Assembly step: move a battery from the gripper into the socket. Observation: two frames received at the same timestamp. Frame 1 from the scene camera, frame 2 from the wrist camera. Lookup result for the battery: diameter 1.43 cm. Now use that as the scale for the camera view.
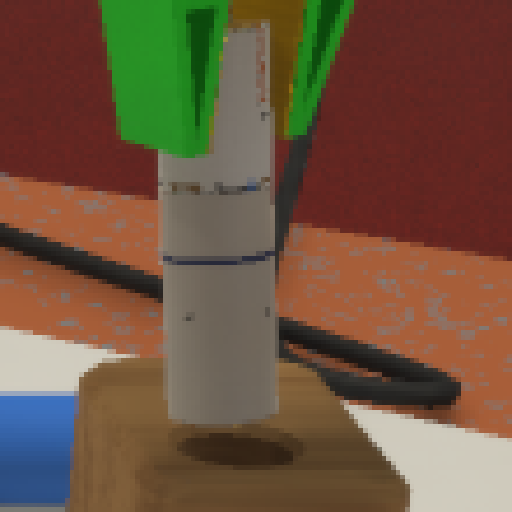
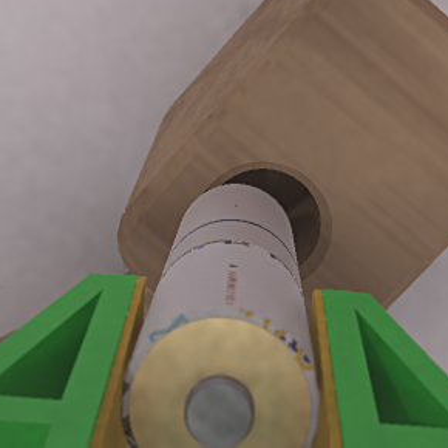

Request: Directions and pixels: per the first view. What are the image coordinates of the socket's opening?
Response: x=235, y=443
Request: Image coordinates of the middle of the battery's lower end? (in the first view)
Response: x=222, y=414
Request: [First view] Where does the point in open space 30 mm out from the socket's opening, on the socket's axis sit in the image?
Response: x=259, y=221
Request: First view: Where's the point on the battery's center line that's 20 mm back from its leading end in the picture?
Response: x=218, y=261
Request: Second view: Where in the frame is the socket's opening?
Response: x=263, y=228
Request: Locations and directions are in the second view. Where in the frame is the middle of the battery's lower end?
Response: x=235, y=240
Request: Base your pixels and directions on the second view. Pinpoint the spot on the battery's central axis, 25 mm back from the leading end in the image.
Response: x=229, y=301
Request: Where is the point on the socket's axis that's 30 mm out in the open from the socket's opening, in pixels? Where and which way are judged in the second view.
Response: x=260, y=346
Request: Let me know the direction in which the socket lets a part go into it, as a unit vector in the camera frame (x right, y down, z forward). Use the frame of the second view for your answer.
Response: [0.02, -0.17, 0.98]
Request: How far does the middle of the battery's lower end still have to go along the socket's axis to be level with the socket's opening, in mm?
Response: 4.7 mm
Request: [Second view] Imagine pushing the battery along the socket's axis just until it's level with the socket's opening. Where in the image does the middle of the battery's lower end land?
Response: x=236, y=225
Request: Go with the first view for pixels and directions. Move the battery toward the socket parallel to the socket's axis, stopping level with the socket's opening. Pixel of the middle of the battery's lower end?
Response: x=219, y=448
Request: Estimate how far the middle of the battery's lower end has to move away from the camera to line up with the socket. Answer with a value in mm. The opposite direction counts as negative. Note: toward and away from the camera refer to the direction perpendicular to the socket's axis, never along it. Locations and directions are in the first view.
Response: 2.7
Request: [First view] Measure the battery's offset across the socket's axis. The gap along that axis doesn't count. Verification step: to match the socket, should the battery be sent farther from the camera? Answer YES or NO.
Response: YES
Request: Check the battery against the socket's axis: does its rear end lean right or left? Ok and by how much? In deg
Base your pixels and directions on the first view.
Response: Left, 7°
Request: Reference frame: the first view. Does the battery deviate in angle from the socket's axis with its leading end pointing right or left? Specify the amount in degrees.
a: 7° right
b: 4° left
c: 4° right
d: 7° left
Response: a
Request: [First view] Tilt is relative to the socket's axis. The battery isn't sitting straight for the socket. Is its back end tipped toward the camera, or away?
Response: Away
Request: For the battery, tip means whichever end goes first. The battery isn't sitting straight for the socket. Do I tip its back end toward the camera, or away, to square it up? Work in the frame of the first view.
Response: Toward
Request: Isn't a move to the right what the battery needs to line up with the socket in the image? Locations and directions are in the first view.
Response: Yes
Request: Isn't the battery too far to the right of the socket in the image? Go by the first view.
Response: No
